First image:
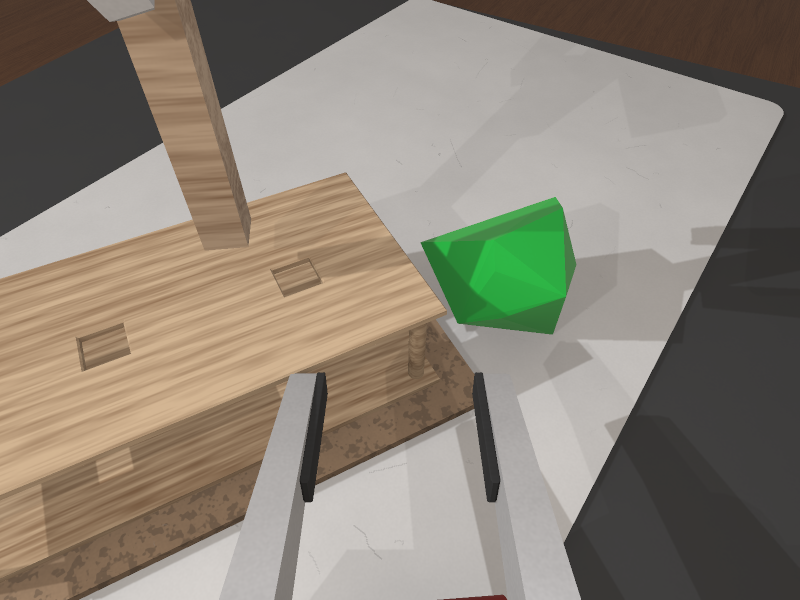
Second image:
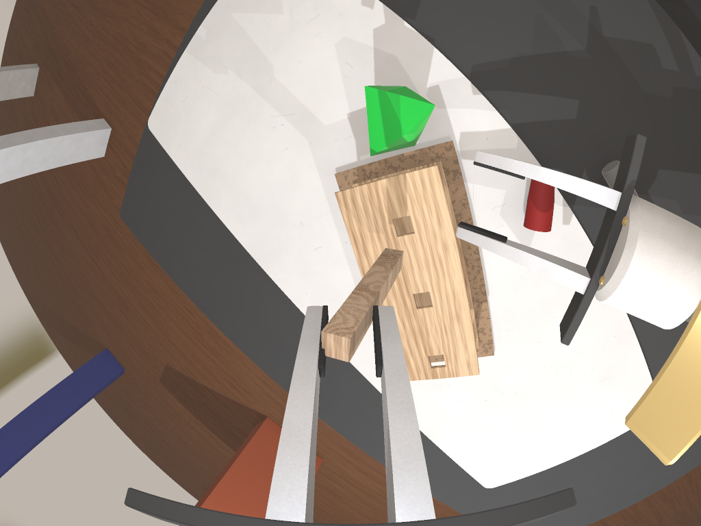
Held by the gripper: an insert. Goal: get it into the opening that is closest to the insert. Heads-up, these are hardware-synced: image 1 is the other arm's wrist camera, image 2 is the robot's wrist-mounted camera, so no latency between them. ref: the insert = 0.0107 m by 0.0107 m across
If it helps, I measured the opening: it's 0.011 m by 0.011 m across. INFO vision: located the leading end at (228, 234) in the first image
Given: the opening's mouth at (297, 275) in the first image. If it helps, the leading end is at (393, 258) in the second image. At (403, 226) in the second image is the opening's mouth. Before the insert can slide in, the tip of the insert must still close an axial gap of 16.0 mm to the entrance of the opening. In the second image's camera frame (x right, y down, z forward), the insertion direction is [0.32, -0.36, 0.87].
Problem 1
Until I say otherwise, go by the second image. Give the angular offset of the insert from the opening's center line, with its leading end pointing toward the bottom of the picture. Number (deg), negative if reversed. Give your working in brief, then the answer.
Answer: Leading end at (393, 258)
50 mm back along its center line: (368, 297)
If it were straight, that would be at (370, 297)
The difference has a component of 0.7 px toward the bottom of the picture
At about 1.97 px/mm, that's 0.7 / 1.97 = 0.4 mm
Its rear end leans asin(0.4 / 50) = 0° that way
=> 0
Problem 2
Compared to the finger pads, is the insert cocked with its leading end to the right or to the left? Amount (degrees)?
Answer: 20° right
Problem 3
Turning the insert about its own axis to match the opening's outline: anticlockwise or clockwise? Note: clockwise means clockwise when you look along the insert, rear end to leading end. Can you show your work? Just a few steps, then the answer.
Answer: Across its leading end, its midline runs from (384, 256) to (402, 259)
Matched to the opening, that would run from (385, 259) to (402, 256)
So it's rolled about 21° clockwise
=> Anticlockwise
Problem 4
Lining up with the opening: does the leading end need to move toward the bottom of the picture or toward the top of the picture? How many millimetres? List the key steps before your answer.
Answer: Leading end at (393, 258), opening at (403, 226)
Gap along the axis ≈ 16.0 mm
Pushed straight in, it lands at (399, 249)
Its miss has a component of 23.2 px toward the bottom of the picture
Scale that way ≈ 1.54 px/mm
Offset = 23.2 / 1.54 = 15.1 mm
=> 15.1 mm up
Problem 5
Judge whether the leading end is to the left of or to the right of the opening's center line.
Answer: Left
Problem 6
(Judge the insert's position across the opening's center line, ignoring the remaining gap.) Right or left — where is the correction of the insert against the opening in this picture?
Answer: Right
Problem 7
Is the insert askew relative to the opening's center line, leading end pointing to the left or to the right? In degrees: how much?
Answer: 1° right
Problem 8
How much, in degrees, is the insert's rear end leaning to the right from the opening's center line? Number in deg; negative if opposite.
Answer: -1
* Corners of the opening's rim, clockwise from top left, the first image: (271, 269), (308, 256), (322, 281), (285, 295)
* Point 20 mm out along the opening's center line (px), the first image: (285, 221)
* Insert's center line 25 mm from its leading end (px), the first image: (200, 149)
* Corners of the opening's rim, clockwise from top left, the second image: (392, 219), (409, 215), (414, 232), (397, 236)
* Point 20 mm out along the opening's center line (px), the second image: (396, 235)
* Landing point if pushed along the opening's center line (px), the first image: (242, 276)
